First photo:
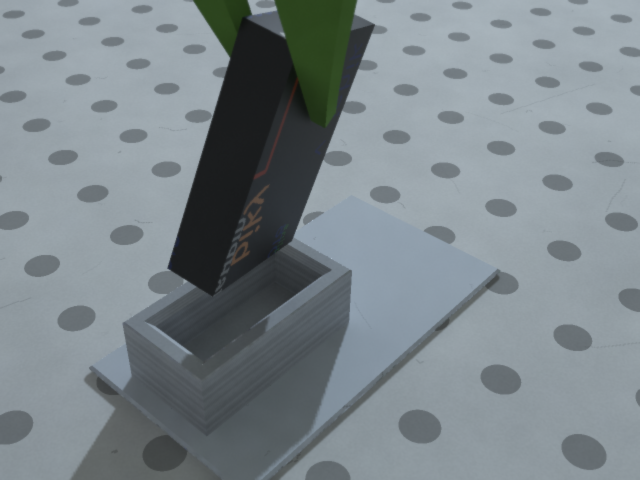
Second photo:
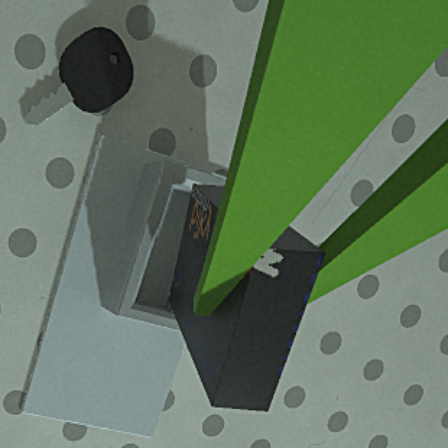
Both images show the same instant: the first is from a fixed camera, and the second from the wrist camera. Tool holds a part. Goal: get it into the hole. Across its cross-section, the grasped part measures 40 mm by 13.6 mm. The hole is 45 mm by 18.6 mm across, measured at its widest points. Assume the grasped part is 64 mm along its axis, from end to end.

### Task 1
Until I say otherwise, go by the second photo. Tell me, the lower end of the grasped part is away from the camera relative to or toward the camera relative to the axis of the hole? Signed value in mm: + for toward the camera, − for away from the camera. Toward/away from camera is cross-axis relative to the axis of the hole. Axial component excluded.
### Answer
0.3

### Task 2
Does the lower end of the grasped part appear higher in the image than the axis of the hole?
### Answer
Yes

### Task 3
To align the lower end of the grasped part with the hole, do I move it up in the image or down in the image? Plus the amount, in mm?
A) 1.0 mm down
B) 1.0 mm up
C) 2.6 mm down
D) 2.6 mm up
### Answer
C

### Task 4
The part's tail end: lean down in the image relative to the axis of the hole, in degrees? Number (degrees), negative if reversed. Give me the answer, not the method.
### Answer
16

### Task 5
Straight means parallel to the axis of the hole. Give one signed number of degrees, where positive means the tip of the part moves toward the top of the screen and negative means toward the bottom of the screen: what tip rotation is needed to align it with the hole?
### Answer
-16

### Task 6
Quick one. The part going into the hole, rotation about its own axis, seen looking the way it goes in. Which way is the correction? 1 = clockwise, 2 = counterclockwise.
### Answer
1

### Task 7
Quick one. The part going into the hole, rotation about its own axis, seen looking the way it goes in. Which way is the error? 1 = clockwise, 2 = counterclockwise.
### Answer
2

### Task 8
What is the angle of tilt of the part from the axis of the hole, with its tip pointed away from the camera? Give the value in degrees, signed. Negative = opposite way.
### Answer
11

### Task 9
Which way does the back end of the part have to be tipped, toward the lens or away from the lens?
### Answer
Away from the lens
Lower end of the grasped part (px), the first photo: [233, 254]
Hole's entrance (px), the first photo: [241, 294]
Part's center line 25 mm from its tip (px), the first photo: [262, 171]
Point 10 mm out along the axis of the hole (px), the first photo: [240, 266]
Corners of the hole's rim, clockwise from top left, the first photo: [154, 320], [274, 242], [322, 270], [203, 356]
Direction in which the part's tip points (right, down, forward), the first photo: [-0.32, 0.82, 0.48]
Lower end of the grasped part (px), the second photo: [200, 247]
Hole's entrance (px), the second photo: [178, 251]
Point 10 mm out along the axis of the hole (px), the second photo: [191, 253]
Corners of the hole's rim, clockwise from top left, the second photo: [176, 181], [221, 196], [180, 315], [136, 304]
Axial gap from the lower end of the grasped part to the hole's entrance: 15.9 mm
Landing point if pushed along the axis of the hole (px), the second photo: [179, 243]
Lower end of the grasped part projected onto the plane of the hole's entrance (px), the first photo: [236, 300]
